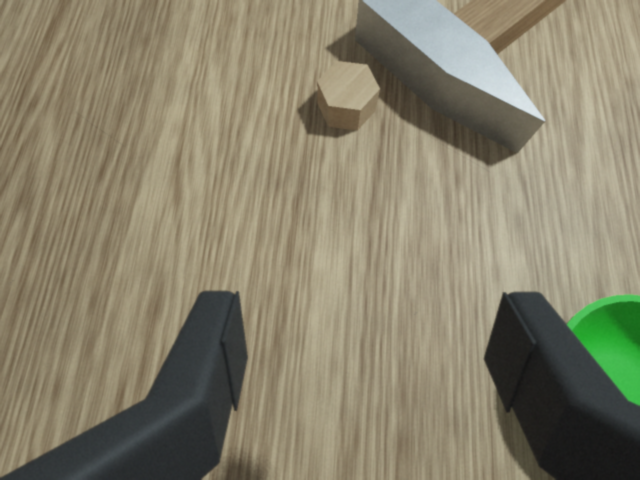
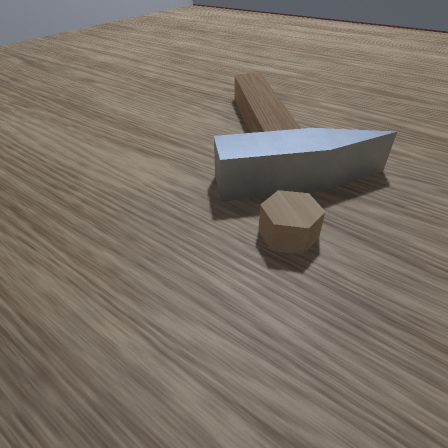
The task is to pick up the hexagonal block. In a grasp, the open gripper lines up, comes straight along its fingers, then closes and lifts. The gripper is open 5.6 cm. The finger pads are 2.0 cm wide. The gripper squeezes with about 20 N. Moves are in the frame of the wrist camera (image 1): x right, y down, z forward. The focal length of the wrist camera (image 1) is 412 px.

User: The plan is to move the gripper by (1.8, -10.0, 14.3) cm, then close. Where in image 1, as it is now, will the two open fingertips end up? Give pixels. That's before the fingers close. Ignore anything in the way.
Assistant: (321, 99) and (418, 99)

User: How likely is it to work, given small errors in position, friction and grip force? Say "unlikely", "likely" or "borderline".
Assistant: borderline

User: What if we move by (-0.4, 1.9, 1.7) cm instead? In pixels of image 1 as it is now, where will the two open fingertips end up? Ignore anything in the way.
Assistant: (239, 383) and (449, 384)

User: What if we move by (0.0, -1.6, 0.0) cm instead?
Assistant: (243, 257) and (492, 258)

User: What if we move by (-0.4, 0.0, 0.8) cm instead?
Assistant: (233, 319) and (462, 320)

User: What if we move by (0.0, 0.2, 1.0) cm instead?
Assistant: (251, 323) and (476, 324)

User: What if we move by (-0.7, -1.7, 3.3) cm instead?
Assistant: (240, 249) and (422, 249)

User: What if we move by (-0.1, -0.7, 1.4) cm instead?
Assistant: (248, 287) and (463, 288)
